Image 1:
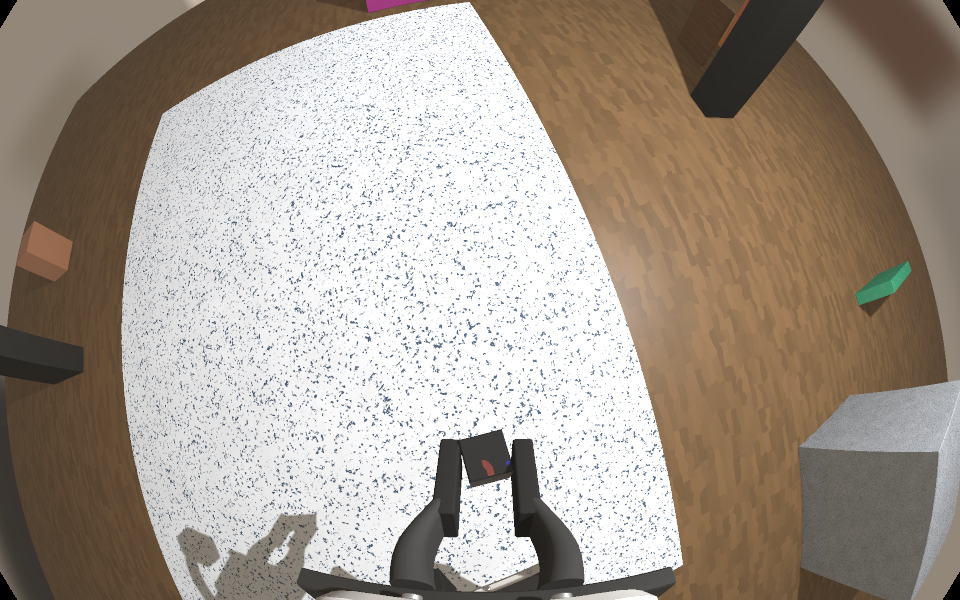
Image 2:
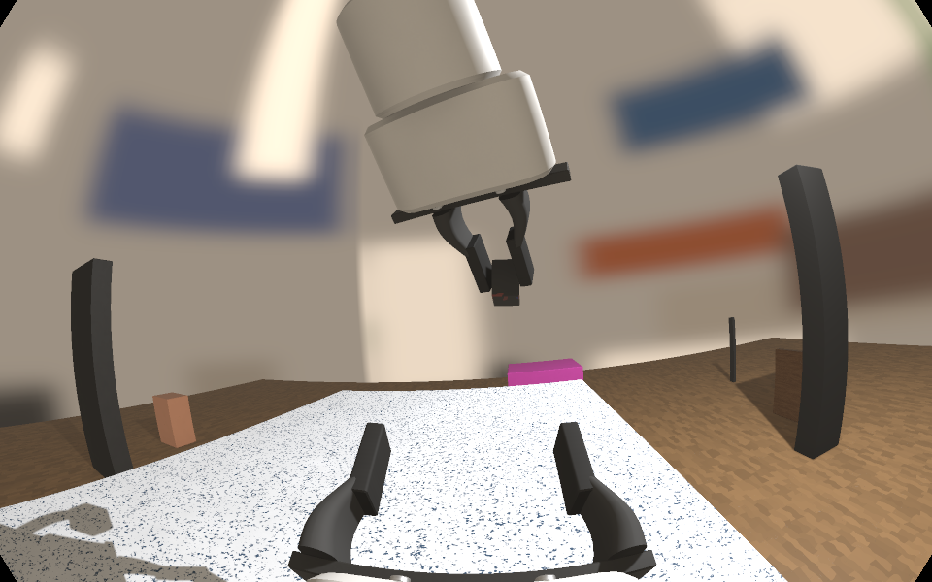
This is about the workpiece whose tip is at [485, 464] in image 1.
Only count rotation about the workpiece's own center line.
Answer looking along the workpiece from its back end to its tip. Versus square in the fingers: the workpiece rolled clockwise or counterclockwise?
counterclockwise
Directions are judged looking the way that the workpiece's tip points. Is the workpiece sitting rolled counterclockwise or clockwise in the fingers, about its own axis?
counterclockwise
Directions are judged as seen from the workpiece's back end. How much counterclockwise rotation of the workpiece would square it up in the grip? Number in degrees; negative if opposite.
-15.2
